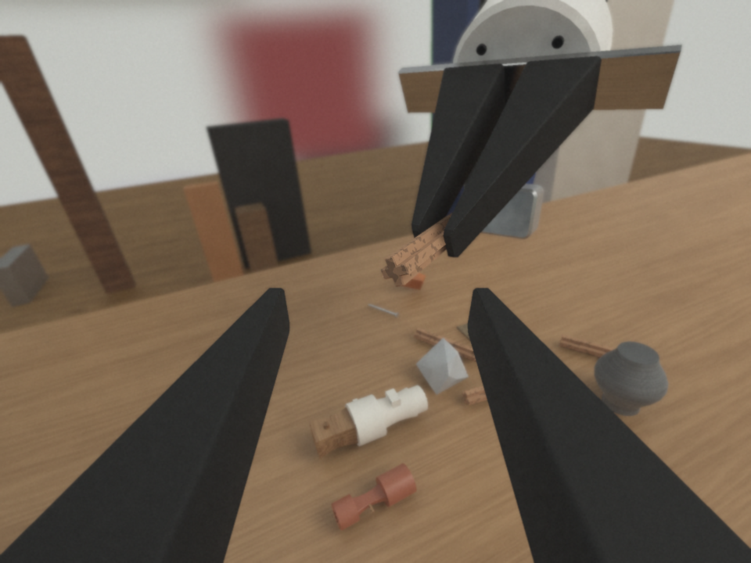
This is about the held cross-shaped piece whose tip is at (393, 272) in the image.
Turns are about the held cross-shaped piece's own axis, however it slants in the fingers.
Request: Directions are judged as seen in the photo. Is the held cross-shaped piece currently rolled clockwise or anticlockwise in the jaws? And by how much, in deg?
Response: 23° anticlockwise

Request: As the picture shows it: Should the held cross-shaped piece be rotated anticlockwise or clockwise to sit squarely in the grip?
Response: Clockwise

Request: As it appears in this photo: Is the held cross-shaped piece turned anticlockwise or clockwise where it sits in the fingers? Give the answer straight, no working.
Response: Anticlockwise

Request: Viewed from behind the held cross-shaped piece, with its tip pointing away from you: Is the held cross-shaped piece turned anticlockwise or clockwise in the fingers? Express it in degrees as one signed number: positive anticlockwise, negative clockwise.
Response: -23
